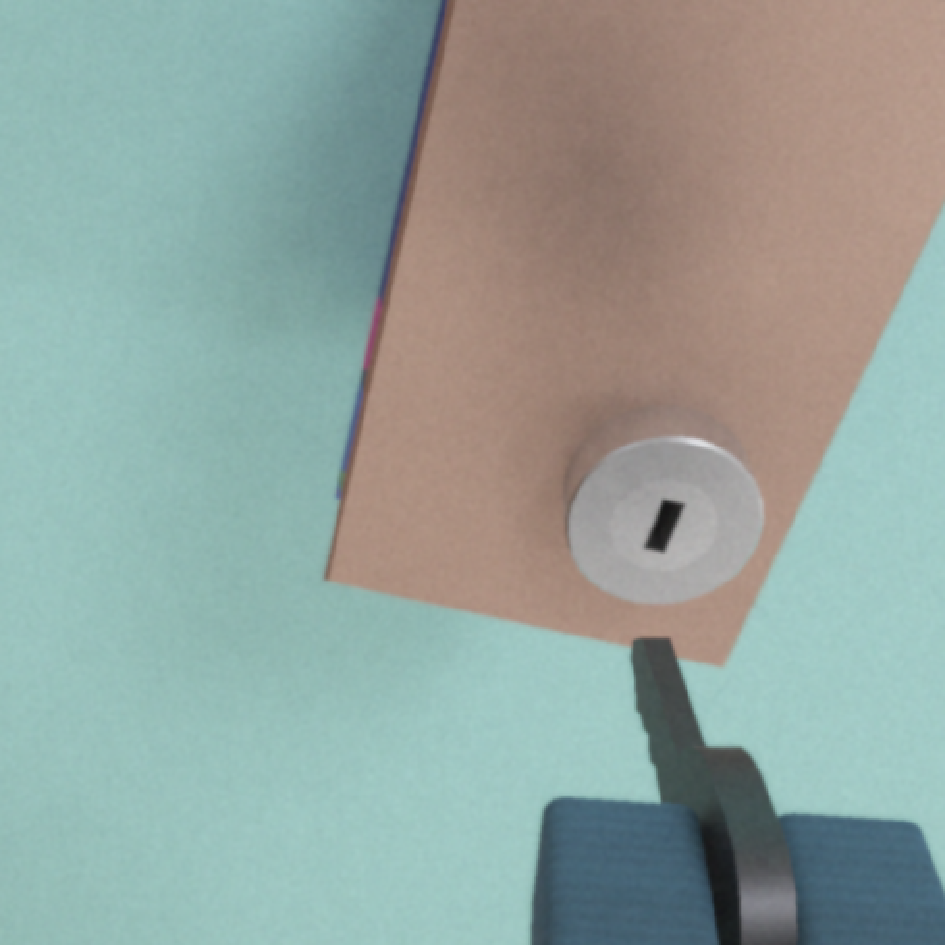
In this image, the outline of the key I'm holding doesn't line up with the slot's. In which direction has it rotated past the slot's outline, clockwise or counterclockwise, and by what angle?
Counterclockwise, 11°.

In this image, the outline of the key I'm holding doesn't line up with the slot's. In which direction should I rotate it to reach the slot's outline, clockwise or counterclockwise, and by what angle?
Clockwise, 11°.

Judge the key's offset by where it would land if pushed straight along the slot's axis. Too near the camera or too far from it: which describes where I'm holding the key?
Too near the camera.

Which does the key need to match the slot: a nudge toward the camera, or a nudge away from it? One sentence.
It needs a nudge away from the camera.

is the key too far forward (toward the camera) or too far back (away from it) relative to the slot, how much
too far forward, 11.3 mm

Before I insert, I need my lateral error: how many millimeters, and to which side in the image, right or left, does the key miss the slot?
4.1 mm, left

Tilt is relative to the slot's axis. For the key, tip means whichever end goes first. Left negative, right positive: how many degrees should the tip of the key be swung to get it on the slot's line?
5°
